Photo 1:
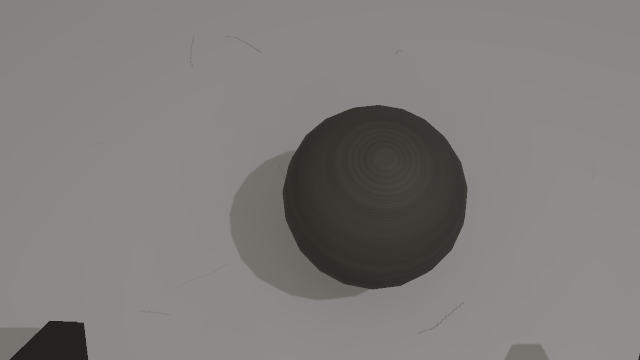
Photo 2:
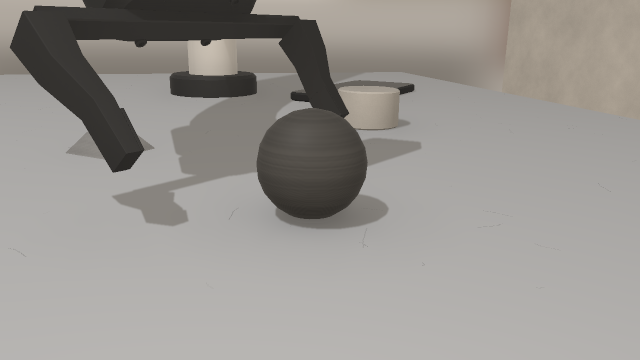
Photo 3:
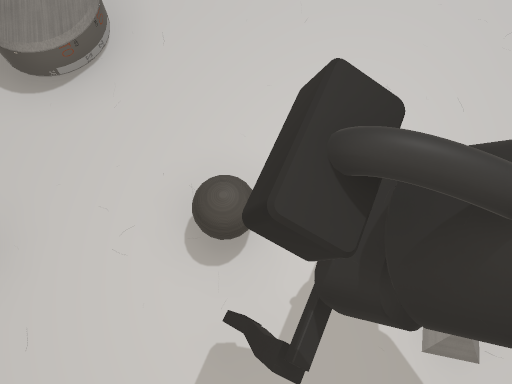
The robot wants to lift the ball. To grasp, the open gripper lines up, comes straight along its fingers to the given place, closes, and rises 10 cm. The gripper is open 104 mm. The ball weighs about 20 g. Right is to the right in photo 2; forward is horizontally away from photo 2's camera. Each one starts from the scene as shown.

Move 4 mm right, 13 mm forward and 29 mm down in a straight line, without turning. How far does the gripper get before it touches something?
About 23 mm

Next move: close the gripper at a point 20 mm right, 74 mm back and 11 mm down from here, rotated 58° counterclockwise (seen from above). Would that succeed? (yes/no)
no

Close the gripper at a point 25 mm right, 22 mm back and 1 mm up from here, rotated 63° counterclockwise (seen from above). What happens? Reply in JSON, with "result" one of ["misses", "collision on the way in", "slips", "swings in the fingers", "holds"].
{"result": "holds"}

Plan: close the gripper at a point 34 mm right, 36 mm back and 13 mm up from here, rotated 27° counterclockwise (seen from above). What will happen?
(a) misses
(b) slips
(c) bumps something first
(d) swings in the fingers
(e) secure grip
b

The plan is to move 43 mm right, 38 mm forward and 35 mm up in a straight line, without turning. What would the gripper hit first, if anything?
Nothing

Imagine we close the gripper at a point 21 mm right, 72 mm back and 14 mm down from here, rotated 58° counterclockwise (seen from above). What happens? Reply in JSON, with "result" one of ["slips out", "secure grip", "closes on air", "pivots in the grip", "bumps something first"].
{"result": "bumps something first"}

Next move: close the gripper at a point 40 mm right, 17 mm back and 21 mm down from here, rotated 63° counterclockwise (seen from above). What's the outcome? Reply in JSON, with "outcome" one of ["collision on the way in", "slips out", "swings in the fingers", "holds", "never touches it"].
{"outcome": "collision on the way in"}

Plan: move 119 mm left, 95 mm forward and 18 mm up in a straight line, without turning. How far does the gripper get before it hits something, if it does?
All the way

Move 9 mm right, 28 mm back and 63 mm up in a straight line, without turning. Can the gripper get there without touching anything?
Yes

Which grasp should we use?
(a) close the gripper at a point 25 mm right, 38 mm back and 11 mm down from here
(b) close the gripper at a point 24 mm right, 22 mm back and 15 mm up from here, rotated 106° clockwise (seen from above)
(a)

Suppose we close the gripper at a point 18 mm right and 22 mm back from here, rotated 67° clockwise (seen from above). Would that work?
Yes.
